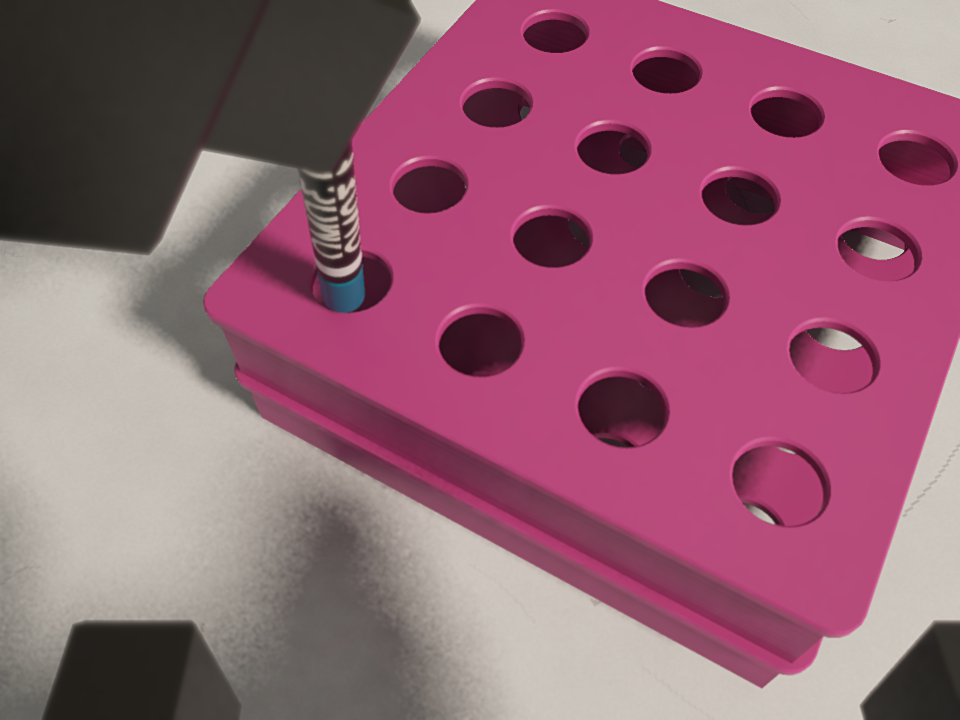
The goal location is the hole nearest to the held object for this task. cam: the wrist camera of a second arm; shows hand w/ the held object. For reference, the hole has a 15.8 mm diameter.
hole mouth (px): [350, 278]
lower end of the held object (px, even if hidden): [343, 295]
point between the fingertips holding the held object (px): [329, 5]
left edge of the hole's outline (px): [311, 286]
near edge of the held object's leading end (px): [346, 309]
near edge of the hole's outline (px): [358, 310]
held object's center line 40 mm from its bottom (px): [328, 184]
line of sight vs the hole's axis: 39°
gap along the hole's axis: 0.9 mm
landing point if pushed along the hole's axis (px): [344, 298]
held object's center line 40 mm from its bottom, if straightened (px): [307, 139]
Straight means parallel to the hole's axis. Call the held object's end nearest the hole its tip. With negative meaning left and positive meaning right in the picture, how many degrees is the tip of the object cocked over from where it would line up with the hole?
-2°
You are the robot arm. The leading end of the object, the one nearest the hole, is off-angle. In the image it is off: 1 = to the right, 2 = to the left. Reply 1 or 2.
2
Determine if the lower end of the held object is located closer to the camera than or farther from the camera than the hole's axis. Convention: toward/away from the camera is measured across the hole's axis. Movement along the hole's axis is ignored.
closer
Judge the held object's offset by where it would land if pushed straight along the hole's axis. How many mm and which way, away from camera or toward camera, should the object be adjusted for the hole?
4.4 mm away from the camera.
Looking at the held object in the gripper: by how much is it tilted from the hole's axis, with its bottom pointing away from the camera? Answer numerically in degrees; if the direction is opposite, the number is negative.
13
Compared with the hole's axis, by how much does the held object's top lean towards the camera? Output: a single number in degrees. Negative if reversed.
13
